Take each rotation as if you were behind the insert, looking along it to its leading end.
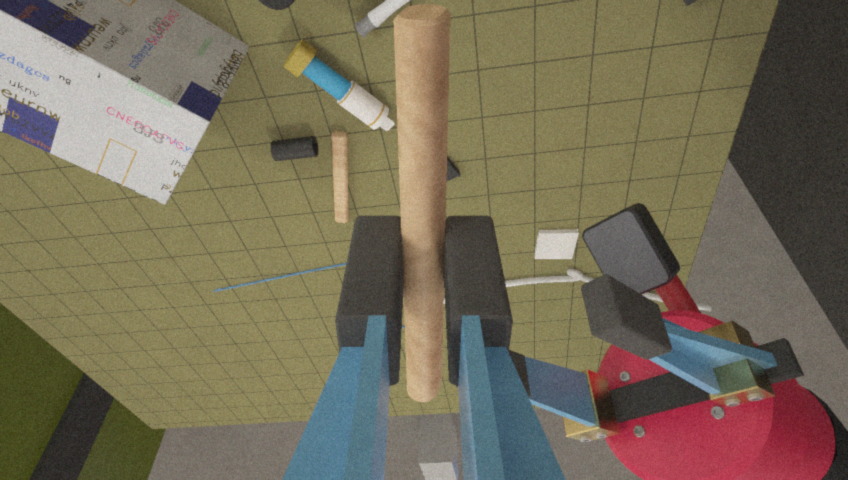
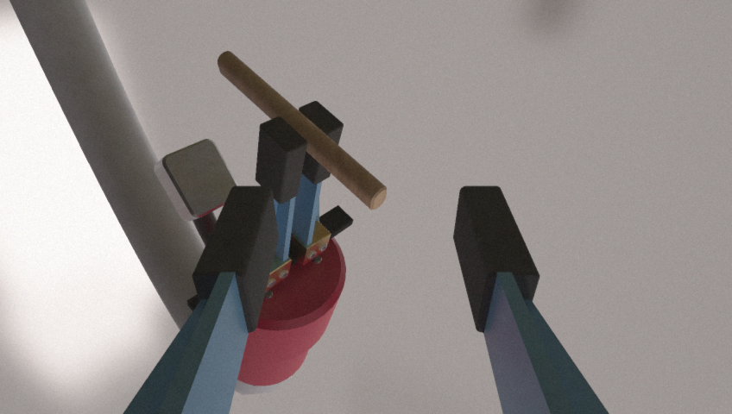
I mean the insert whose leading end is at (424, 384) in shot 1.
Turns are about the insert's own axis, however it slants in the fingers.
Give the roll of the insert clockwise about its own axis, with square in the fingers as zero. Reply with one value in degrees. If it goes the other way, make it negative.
14.4
